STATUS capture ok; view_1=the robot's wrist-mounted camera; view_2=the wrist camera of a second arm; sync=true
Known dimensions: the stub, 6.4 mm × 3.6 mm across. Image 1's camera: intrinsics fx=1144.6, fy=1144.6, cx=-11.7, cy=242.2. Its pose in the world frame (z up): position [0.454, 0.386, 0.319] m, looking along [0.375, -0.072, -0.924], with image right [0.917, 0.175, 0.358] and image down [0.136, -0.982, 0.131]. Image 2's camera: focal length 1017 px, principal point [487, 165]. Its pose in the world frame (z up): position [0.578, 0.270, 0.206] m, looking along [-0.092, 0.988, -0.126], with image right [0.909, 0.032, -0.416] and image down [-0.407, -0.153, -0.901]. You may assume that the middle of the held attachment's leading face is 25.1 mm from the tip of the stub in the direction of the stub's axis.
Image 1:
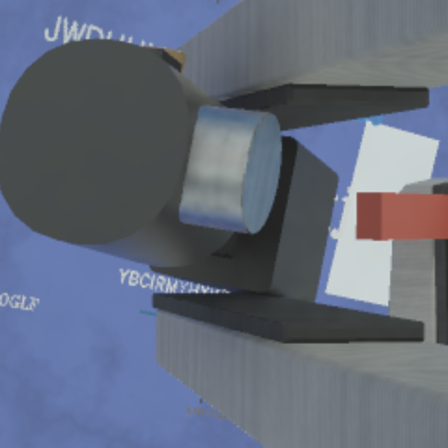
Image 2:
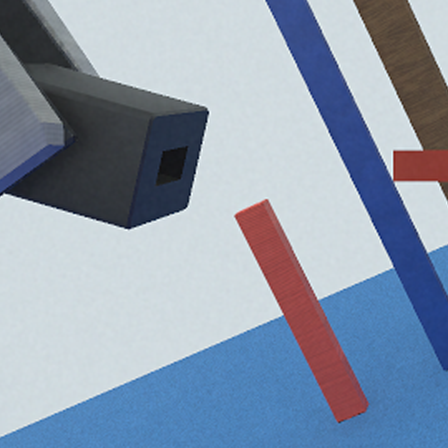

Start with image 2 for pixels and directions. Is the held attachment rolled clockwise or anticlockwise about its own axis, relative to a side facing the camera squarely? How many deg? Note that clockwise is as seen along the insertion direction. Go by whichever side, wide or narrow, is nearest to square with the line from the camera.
Clockwise, 12°

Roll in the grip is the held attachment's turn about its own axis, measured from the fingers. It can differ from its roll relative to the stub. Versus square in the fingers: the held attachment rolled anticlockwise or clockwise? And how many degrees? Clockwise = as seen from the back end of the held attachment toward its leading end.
Clockwise, 8°

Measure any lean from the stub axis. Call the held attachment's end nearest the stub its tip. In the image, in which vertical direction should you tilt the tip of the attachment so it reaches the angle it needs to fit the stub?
Up

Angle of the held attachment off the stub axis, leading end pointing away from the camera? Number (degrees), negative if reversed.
-8

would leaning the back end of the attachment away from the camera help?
no

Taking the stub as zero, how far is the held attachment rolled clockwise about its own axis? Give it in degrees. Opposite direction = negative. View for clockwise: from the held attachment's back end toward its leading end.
7

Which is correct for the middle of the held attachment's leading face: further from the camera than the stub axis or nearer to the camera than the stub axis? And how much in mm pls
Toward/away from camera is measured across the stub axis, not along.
Nearer, 2 mm

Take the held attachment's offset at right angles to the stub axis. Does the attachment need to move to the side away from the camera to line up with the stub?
Yes

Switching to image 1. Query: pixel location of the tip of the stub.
[368, 216]

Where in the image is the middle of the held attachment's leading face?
[272, 231]

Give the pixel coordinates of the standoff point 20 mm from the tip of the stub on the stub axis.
[294, 215]

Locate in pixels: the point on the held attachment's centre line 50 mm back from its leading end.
[114, 153]

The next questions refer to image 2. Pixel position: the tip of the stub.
[394, 165]

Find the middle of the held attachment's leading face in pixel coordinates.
[172, 165]

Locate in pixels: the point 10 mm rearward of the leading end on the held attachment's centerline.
[90, 142]

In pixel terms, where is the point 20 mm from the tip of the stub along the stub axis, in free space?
[220, 165]

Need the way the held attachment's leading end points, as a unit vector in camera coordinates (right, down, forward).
[0.96, 0.26, -0.08]

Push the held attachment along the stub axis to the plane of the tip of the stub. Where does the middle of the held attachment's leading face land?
[393, 165]

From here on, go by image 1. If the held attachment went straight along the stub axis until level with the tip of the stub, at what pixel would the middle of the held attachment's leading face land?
[368, 229]

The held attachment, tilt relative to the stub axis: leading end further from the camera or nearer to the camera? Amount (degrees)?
Further, 16°

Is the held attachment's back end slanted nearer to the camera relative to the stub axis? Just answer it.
Yes

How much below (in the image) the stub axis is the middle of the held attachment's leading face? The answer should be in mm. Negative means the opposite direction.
2

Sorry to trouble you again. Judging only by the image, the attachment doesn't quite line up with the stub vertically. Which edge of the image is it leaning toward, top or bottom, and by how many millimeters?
Bottom, 2 mm
